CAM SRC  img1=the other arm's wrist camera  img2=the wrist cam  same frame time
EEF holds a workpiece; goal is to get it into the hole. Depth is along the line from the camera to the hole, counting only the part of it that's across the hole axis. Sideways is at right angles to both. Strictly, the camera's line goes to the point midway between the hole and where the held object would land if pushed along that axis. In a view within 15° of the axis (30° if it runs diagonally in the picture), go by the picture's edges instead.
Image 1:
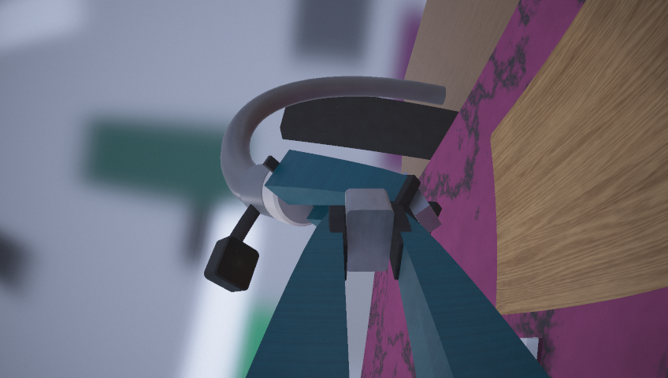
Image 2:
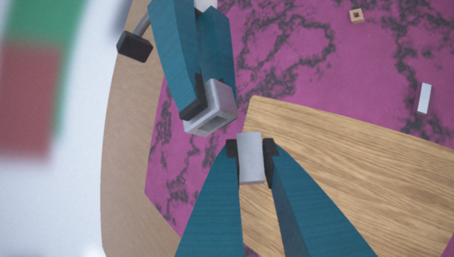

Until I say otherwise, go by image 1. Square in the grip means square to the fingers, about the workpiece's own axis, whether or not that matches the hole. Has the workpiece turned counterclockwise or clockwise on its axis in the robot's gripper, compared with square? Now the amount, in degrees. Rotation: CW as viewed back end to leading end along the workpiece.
6° counterclockwise
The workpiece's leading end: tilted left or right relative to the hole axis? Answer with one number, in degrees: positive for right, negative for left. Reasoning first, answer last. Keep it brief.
Leading end at (428, 220)
20 mm back along its center line: (414, 198)
If it were straight, that would be at (419, 201)
The difference has a component of 3.7 px left
At about 1.78 px/mm, that's 3.7 / 1.78 = 2.1 mm
Its back end leans asin(2.1 / 20) = 6° that way, so its leading end points right
Answer: 6
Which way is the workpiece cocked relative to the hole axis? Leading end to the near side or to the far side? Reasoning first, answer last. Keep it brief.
Leading end at (428, 220)
20 mm back along its center line: (414, 198)
If it were straight, that would be at (419, 201)
The difference has a component of 4.9 px to the near side
At about 1.55 px/mm, that's 4.9 / 1.55 = 3.2 mm
Its back end leans asin(3.2 / 20) = 9° that way, so its leading end points to the far side
Answer: far side
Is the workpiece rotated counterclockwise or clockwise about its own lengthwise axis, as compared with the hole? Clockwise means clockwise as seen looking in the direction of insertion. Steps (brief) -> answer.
Across its leading end, its midline runs from (421, 225) to (436, 215)
Matched to the hole, that would run from (420, 221) to (436, 219)
So it's rolled about 36° clockwise
Answer: clockwise
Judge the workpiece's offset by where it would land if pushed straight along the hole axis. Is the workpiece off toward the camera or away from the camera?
away from the camera
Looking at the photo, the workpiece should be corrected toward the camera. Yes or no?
Yes
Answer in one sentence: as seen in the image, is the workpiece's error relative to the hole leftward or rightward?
Its error is rightward.
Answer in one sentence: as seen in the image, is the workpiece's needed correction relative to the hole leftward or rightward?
Its needed correction is leftward.
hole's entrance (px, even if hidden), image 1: (364, 219)
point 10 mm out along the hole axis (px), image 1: (362, 209)
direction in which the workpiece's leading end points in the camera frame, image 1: [0.16, 0.52, -0.84]
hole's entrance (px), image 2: (212, 124)
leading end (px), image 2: (248, 135)
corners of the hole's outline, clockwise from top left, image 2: (197, 128), (216, 115), (228, 119), (208, 131)
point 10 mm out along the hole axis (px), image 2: (215, 139)
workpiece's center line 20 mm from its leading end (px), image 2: (250, 161)
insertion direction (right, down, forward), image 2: [-0.21, -0.88, 0.43]
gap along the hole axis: 1.9 mm
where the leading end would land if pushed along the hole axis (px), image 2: (247, 132)
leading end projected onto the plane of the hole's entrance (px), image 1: (429, 222)
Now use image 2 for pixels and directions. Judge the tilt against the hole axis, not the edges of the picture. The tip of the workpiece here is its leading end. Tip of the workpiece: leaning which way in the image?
Right
